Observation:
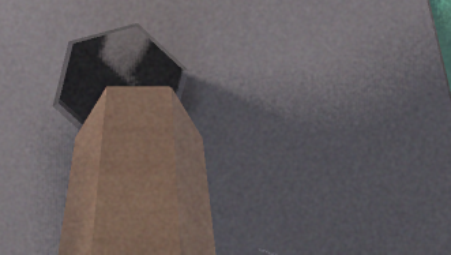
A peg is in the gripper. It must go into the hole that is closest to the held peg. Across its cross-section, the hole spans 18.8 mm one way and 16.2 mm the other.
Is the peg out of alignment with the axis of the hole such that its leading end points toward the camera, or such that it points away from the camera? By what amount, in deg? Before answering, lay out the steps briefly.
If it were straight, the peg would be seen about 24° from end-on
It's seen about 27° from end-on
Its tail end leans 27 - 24 = 3° away from the camera, so its leading end points toward the camera
Answer: 3° toward
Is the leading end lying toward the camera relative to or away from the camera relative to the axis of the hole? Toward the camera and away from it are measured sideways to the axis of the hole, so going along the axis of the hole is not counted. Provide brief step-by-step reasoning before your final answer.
Leading end at (138, 134), hole at (120, 88)
Gap along the axis ≈ 5.1 mm
Pushed straight in, it lands at (139, 119)
Its miss has a component of 29.9 px away from the camera
Scale that way ≈ 6.5 px/mm
Offset = 29.9 / 6.5 = 4.6 mm
Answer: Away
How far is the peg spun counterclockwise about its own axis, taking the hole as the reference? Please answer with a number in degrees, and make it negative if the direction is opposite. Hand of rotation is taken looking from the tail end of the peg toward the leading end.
-16
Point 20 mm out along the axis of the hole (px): (115, 149)
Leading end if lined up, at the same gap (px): (119, 102)
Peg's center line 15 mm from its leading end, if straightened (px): (137, 184)
